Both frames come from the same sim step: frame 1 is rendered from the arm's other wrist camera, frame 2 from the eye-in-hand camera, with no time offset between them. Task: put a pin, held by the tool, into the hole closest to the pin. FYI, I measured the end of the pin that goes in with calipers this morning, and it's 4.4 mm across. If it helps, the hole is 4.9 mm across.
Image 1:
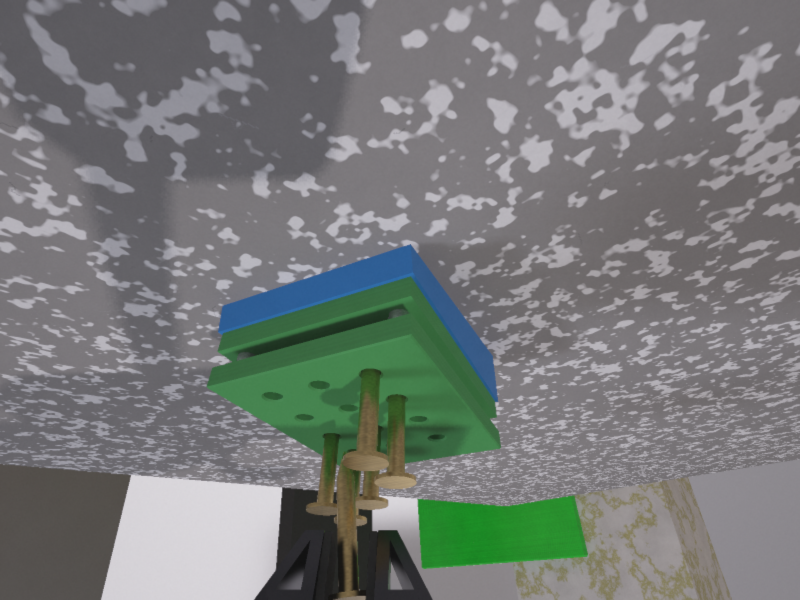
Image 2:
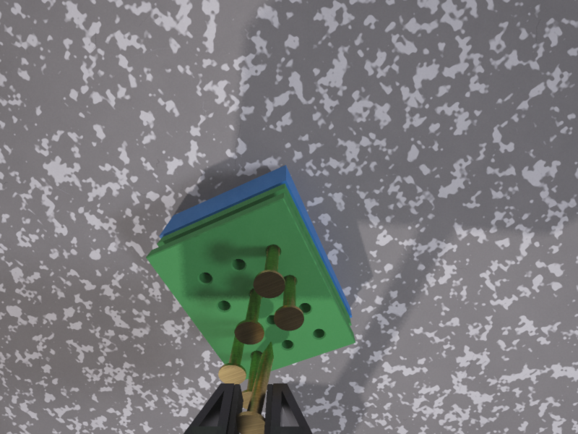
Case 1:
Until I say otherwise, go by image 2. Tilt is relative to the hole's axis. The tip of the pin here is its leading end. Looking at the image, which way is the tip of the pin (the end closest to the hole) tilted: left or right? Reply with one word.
right
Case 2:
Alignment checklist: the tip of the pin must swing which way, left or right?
left
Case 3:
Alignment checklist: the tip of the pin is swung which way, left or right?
right
